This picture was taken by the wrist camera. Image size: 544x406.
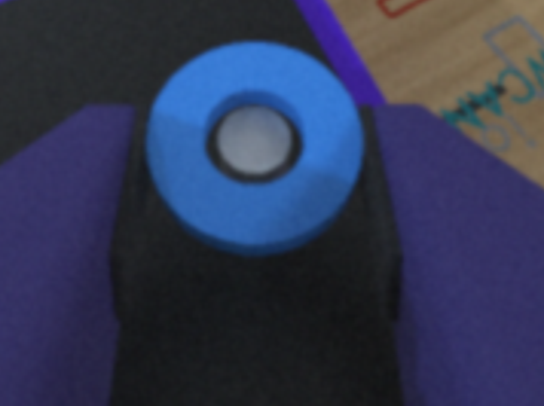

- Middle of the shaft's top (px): x=254, y=138
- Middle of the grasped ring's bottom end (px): x=254, y=149
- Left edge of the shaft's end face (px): x=218, y=138
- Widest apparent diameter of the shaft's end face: 72 px
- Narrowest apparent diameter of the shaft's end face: 66 px
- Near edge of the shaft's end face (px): x=254, y=173
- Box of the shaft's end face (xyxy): [218, 106, 290, 173]
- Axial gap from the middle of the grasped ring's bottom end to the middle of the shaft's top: 0 mm
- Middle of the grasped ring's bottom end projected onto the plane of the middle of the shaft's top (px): x=254, y=150
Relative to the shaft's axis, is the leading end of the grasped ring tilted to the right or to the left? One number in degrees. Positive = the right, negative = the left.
0
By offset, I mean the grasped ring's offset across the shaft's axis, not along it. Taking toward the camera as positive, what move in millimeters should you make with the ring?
-2 mm
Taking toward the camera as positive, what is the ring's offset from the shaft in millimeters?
2 mm
